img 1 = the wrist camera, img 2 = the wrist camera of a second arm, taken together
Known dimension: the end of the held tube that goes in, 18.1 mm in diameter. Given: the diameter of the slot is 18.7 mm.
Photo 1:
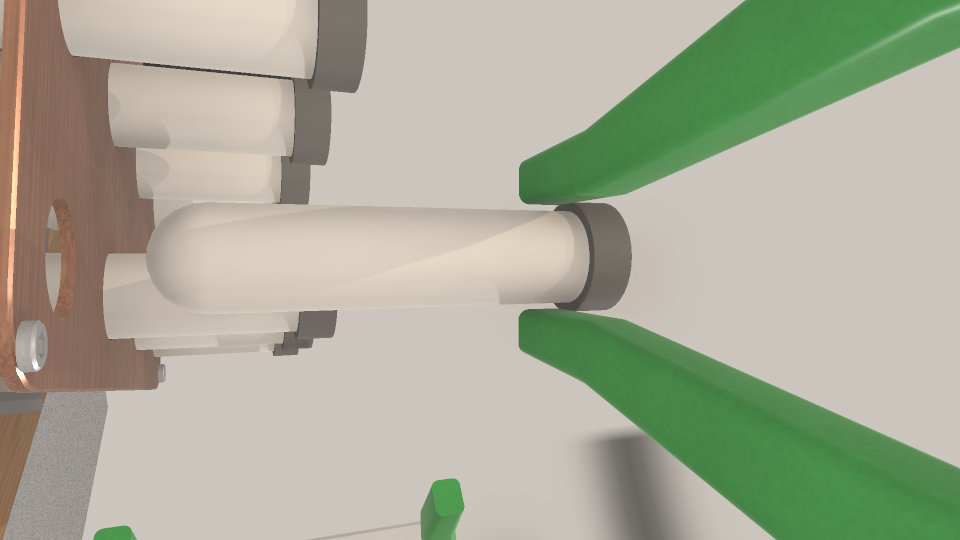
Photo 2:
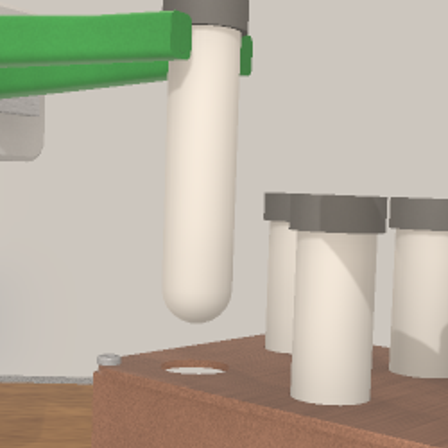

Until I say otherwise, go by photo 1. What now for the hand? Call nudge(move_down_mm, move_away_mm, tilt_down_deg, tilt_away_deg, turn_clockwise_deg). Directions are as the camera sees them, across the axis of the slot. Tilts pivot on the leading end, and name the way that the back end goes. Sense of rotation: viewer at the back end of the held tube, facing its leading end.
nudge(0.0, 0.2, 0, 0, 0)
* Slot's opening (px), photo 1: (61, 258)
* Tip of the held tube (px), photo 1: (147, 258)
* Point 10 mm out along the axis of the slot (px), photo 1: (137, 258)
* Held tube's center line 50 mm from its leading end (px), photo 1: (450, 257)
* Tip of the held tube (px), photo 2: (196, 322)
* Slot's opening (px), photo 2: (195, 366)
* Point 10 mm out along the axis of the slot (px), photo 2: (196, 328)
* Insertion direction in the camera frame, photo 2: [-0.04, 1.00, 0.07]
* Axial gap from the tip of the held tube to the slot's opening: 11.5 mm
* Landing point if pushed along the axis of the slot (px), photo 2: (194, 366)
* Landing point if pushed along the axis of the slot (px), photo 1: (61, 258)
